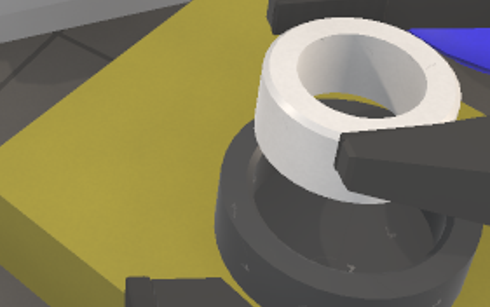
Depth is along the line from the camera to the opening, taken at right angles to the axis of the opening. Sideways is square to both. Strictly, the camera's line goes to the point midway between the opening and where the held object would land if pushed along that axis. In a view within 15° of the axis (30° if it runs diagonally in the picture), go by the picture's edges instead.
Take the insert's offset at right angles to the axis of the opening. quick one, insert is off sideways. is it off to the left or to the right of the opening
to the left

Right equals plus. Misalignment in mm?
-2.6 mm

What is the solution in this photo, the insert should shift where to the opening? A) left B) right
B

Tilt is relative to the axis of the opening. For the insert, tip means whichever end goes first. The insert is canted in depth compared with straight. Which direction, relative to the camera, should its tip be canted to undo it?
Away from the camera

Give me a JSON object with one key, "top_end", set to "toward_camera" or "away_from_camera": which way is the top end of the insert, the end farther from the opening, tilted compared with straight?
{"top_end": "away_from_camera"}

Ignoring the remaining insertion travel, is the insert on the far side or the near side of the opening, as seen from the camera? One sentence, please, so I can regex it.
It is on the far side.
